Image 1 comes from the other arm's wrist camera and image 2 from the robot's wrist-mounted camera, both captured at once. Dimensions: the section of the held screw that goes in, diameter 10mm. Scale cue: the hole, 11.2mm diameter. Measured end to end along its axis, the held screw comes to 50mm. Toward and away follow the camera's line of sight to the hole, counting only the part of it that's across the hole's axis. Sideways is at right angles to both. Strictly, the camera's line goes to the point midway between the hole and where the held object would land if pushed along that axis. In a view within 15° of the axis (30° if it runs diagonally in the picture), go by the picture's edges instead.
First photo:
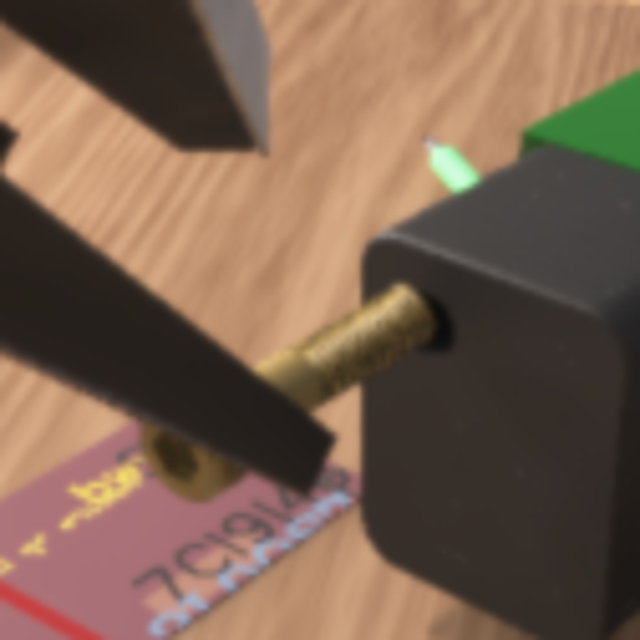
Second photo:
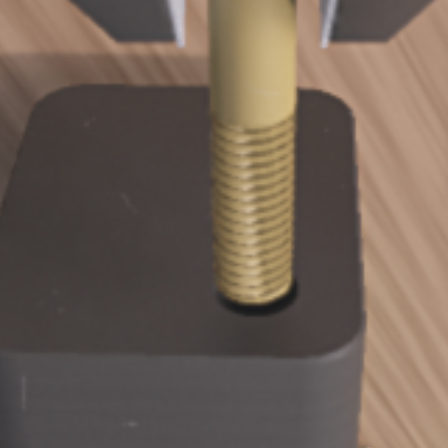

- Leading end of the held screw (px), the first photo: [409, 315]
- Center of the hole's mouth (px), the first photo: [427, 324]
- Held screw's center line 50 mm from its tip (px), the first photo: [176, 454]
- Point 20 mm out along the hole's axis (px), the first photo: [344, 375]
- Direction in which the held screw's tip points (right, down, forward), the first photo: [0.60, -0.40, 0.69]
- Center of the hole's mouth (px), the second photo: [256, 288]
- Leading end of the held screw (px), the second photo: [252, 279]
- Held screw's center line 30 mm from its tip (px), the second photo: [252, 72]
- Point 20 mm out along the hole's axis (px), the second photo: [256, 161]
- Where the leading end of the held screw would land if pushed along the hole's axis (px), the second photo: [252, 308]
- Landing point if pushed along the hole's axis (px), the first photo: [429, 303]

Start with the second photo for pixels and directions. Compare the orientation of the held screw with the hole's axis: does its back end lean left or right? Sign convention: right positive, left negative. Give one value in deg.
0

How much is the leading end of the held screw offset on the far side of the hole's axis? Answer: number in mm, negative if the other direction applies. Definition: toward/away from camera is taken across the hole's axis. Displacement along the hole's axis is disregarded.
-4

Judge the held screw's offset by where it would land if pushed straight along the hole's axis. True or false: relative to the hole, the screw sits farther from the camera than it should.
False

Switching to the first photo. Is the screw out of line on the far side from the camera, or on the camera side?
On the camera side, 3 mm.

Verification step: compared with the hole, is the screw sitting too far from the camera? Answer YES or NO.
NO

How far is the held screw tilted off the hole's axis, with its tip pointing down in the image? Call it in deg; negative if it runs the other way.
0
